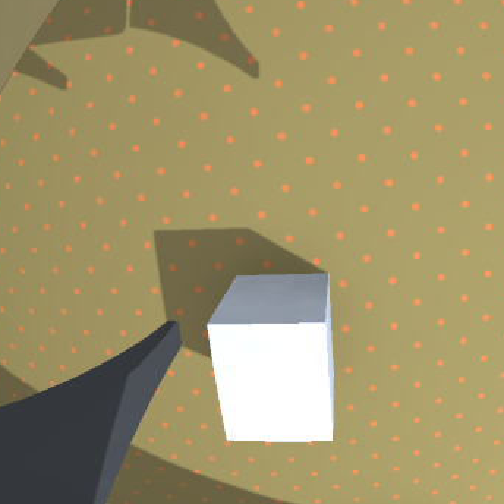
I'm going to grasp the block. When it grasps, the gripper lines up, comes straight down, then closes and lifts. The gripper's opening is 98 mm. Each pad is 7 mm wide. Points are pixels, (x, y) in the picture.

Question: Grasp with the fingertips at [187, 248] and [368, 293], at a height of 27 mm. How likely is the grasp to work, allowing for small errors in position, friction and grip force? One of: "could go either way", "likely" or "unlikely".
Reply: unlikely
